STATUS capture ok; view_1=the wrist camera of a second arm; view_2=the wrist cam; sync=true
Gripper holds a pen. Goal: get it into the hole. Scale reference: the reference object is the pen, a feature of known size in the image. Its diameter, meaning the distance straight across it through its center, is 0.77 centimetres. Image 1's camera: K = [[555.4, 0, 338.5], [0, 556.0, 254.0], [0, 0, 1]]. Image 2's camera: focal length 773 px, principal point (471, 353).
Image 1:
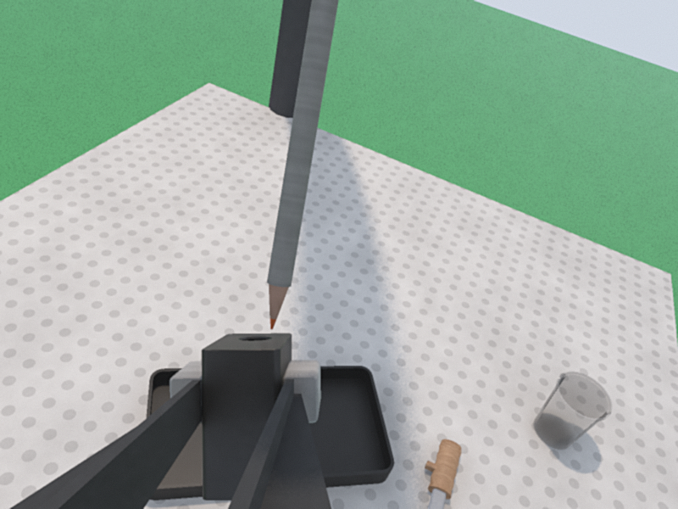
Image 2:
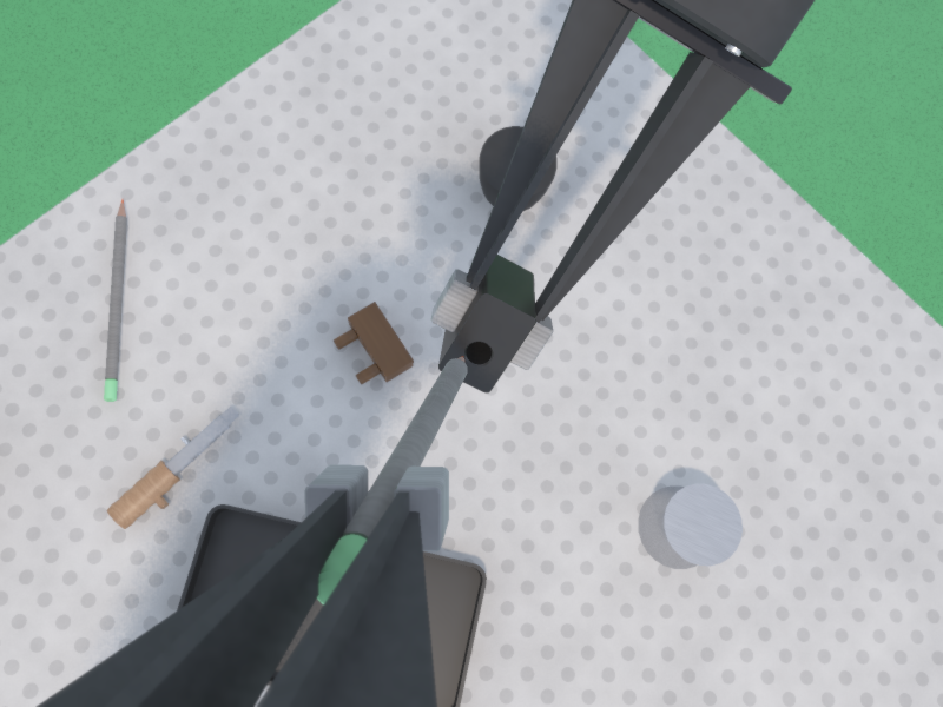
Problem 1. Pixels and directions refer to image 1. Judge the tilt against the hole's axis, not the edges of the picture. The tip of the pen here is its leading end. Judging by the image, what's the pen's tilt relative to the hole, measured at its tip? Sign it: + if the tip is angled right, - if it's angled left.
-9°

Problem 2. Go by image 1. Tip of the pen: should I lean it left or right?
Right.

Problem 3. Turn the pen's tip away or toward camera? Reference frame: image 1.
toward

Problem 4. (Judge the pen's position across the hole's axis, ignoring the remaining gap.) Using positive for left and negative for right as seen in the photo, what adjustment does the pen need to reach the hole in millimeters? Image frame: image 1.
+5.1 mm

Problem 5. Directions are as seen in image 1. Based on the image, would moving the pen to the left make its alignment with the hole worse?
No

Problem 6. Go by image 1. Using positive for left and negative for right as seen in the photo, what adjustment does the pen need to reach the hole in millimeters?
+5.1 mm

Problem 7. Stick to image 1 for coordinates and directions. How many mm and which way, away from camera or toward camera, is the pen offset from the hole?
1.9 mm away from the camera.

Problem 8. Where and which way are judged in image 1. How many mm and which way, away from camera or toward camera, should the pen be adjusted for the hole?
1.9 mm toward the camera.

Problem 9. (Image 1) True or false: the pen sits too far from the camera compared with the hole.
True
